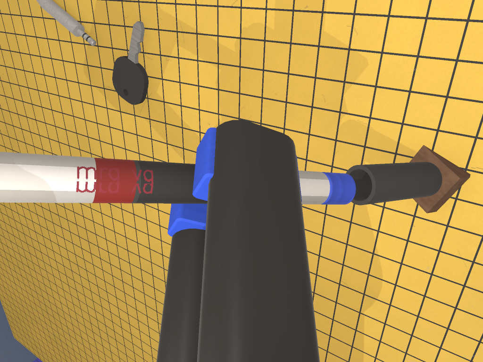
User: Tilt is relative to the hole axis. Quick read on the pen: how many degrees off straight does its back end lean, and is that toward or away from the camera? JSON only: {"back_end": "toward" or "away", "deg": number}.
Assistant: {"back_end": "away", "deg": 1.9}

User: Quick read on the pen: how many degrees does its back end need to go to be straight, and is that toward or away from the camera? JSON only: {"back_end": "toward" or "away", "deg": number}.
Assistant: {"back_end": "toward", "deg": 1.9}

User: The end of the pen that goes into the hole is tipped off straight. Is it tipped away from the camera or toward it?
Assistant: toward

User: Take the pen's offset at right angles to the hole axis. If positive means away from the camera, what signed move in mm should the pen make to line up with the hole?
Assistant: +4.0 mm

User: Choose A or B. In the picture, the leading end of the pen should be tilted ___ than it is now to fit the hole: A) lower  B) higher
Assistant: B

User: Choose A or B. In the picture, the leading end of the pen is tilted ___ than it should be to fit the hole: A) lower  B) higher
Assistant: A

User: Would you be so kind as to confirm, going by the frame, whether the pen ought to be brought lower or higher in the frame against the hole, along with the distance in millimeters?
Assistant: Higher, 0.9 mm

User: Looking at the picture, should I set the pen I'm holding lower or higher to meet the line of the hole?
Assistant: higher

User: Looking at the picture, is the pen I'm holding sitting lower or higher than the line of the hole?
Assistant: lower
